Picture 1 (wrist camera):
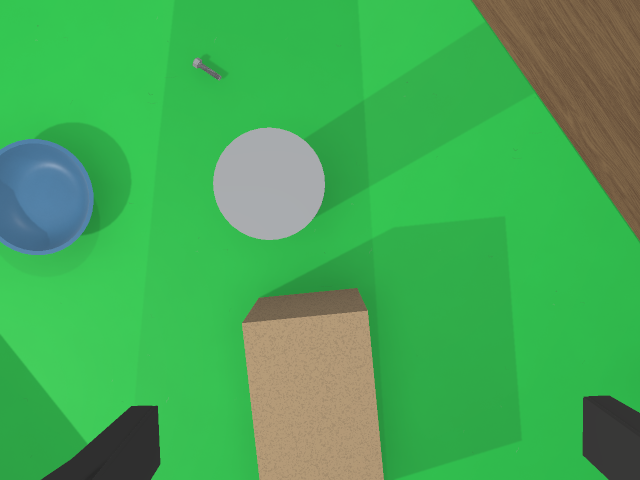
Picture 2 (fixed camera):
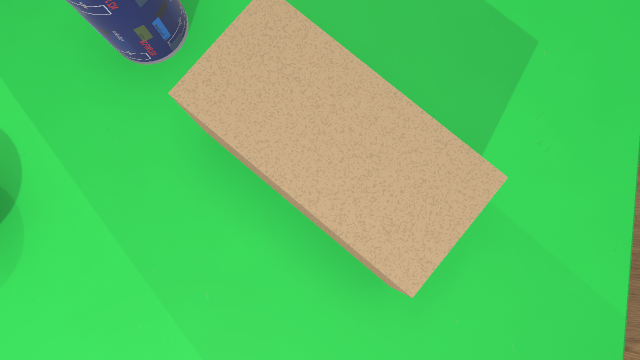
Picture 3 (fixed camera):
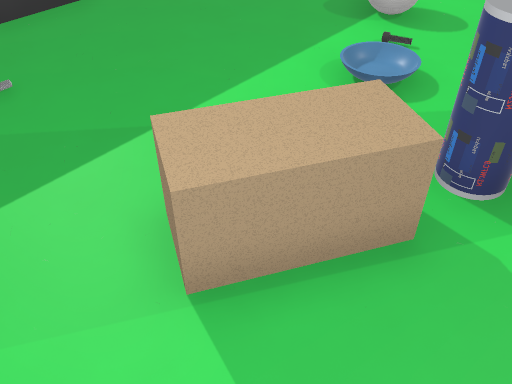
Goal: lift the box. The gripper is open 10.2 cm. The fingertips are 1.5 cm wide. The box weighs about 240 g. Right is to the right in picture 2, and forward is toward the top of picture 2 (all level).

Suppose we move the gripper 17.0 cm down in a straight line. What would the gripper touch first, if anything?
Nothing
